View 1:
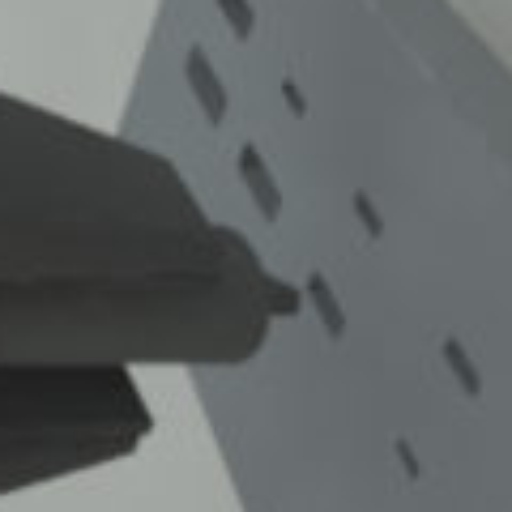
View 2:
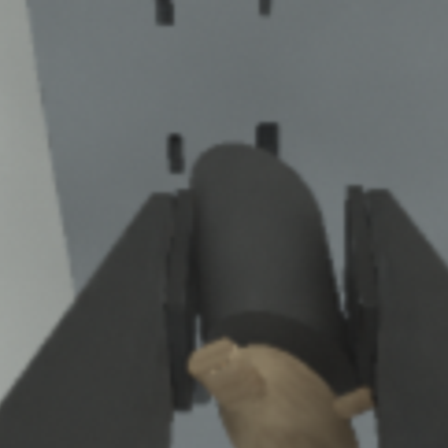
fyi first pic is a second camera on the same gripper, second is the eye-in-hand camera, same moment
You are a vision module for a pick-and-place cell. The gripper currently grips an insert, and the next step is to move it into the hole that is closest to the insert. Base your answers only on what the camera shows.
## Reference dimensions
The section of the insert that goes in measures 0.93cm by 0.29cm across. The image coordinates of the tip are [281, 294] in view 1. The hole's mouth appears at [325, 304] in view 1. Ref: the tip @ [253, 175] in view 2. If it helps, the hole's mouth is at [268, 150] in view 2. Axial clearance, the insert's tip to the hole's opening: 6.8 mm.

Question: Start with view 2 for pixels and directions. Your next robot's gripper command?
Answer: Tilt the insert's rear end 3° left, pivoting on its tip. Turn it 27° clockwise, as seen from its rear end. Move the insert 2 mm right and 2 mm farther from the camera. Then push it straight in.
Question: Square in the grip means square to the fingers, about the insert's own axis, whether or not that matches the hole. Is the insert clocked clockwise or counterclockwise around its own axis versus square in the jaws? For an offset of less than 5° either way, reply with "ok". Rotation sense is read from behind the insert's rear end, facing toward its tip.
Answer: Counterclockwise
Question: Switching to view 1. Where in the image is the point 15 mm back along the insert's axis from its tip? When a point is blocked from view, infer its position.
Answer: [147, 291]
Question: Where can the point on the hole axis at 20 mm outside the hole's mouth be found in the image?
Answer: [156, 292]
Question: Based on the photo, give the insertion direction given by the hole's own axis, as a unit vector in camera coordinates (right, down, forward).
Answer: [0.91, 0.05, 0.42]
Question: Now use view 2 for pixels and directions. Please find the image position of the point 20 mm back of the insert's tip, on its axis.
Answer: [270, 286]
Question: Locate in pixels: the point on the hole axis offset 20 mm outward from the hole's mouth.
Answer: [276, 255]
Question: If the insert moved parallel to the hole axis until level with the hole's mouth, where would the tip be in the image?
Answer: [251, 142]
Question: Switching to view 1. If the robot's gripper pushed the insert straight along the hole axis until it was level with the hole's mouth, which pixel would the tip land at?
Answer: [337, 298]
